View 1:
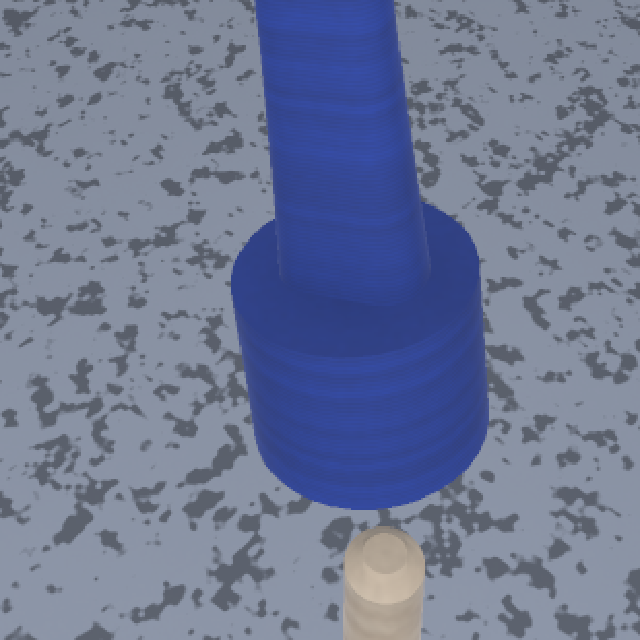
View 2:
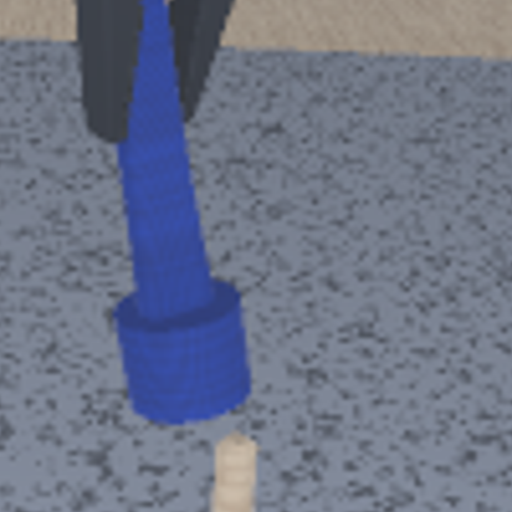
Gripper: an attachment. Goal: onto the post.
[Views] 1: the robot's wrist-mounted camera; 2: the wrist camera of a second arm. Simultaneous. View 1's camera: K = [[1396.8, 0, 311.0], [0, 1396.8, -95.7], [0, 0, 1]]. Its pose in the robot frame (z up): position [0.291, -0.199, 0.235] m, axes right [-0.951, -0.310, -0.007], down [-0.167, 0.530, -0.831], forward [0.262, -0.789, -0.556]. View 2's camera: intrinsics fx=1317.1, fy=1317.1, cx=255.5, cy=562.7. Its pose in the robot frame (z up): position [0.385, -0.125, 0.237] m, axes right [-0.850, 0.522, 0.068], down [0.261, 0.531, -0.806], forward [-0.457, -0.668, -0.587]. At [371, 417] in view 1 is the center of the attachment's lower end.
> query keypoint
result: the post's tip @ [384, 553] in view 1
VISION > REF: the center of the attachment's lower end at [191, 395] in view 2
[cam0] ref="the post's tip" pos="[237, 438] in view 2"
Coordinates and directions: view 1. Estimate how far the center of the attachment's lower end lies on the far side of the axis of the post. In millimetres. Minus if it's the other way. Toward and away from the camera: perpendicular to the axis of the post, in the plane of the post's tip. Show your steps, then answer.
View 1: lower end at [371, 417], post at [384, 553]
View 2: lower end at [191, 395], post at [237, 438]
Let g be the gap along the axis, d the offset away from view 1's camera, and s the offset to the right in view 1
s ≈ -1.2 mm
In view 1 it looks 8.5 mm out along the axis: 0.52 g + 0.85 d + 0.01 s = 8.5
In view 2 it looks 5.3 mm out along the axis: 0.86 g + 0.35 d + 0.37 s = 5.3
Solving: g = 3.5 mm, d = 7.9 mm
So: 7.9

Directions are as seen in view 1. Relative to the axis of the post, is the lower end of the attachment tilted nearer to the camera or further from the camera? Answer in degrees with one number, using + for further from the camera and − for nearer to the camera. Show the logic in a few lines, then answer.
Lower end at [371, 417]
30 mm back along its center line: [328, 43]
If it were straight, that would be at [380, 89]
The difference has a component of 49.9 px further from the camera
At about 11.07 px/mm, that's 49.9 / 11.07 = 4.5 mm
Its tail end leans asin(4.5 / 30) = 9° that way, so its lower end points nearer to the camera
So: -9

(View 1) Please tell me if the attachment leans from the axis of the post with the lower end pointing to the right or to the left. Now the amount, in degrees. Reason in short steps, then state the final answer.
Lower end at [371, 417]
30 mm back along its center line: [328, 43]
If it were straight, that would be at [380, 89]
The difference has a component of 54.7 px to the left
At about 16.98 px/mm, that's 54.7 / 16.98 = 3.2 mm
Its tail end leans asin(3.2 / 30) = 6° that way, so its lower end points to the right
So: right, 6 degrees
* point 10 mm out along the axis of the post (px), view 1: [388, 460]
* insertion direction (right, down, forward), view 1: [0.01, 0.83, 0.56]
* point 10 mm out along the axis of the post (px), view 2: [242, 370]
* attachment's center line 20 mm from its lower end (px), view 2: [168, 251]
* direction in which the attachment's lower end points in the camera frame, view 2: [0.12, 0.82, 0.56]
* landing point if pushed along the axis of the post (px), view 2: [190, 418]
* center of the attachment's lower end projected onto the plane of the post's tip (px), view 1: [370, 449]

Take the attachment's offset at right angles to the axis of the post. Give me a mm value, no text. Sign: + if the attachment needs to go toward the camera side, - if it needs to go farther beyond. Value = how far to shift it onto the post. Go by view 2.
4.5

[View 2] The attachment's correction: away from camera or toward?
Toward the camera.
